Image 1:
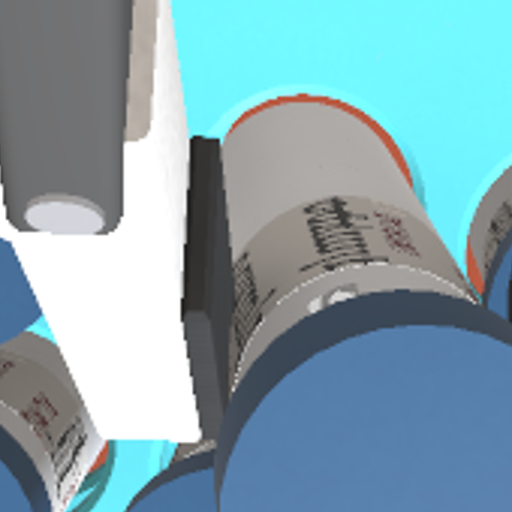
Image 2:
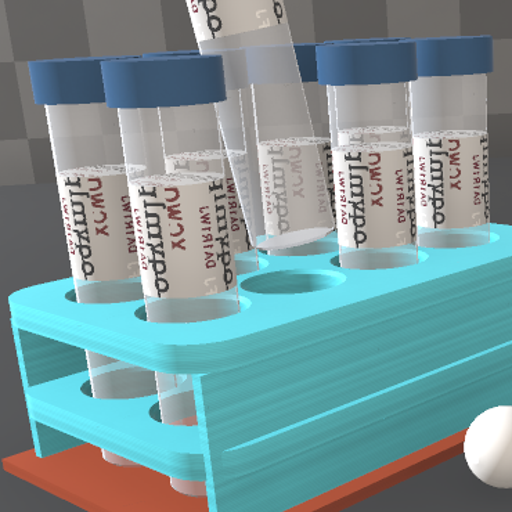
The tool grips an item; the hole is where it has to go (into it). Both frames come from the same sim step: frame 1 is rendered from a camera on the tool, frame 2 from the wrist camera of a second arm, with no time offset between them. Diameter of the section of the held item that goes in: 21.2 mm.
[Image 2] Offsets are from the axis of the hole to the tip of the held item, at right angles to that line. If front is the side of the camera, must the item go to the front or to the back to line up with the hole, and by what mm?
To the back, 1 mm.
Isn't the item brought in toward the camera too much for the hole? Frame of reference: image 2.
Yes
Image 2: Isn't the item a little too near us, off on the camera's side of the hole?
Yes
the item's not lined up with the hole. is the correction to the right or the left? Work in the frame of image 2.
to the left
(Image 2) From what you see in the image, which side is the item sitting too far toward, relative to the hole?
The right
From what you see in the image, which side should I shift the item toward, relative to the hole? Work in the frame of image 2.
The left
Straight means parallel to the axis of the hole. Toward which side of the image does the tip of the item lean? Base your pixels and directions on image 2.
Right
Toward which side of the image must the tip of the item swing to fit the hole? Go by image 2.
Left
